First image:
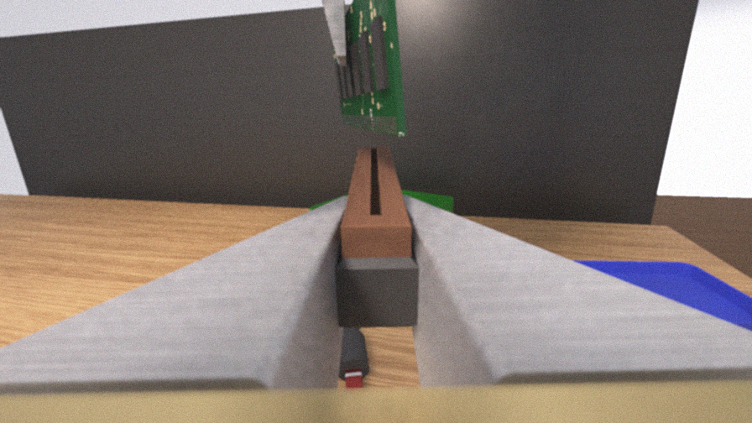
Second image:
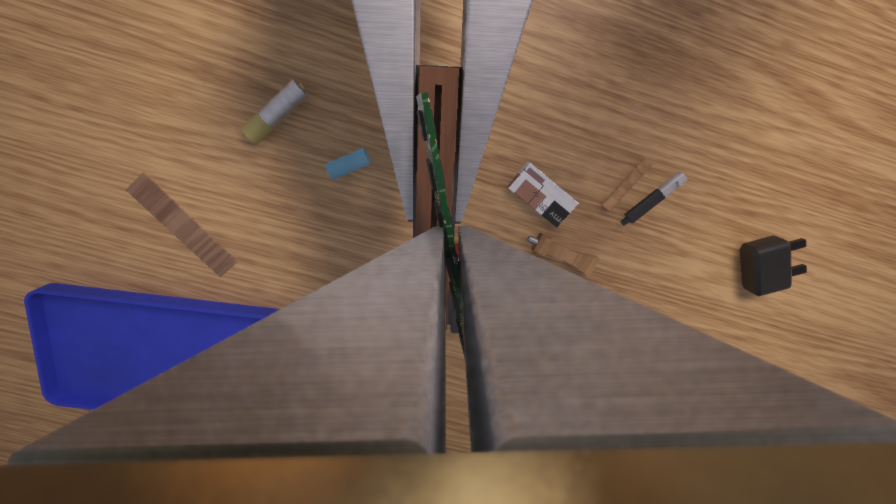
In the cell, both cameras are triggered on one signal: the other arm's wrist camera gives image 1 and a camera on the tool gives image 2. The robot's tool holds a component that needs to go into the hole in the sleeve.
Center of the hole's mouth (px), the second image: (434, 210)
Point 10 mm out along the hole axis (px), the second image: (433, 215)
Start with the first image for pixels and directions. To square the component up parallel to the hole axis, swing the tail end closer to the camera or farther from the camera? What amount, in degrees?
2.2° closer
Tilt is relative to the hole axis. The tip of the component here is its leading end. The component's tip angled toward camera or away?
toward
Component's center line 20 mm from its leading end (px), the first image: (355, 61)
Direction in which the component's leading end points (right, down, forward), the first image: [0.11, 0.95, 0.29]
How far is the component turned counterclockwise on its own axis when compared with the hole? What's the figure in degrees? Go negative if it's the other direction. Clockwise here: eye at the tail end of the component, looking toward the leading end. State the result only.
12.4
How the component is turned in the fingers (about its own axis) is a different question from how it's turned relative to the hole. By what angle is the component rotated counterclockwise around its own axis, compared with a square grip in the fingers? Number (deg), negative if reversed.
8.1
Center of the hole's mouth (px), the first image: (374, 169)
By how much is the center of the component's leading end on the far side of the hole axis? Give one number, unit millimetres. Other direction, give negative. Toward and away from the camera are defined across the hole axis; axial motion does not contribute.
3.4
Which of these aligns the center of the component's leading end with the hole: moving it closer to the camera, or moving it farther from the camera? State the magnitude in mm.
3.4 mm closer
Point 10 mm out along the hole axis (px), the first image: (374, 138)
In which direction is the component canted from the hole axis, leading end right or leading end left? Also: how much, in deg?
5.3° right
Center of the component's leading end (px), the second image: (442, 227)
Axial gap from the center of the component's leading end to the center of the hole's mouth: 13.1 mm
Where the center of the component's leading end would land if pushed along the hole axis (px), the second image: (442, 219)
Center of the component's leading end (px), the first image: (363, 127)
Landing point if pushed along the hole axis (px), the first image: (364, 167)
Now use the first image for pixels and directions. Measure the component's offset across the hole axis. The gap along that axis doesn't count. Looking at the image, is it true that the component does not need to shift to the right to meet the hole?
No
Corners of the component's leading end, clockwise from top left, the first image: (343, 124), (347, 123), (403, 135), (396, 136)
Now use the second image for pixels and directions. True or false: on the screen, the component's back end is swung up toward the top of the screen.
False
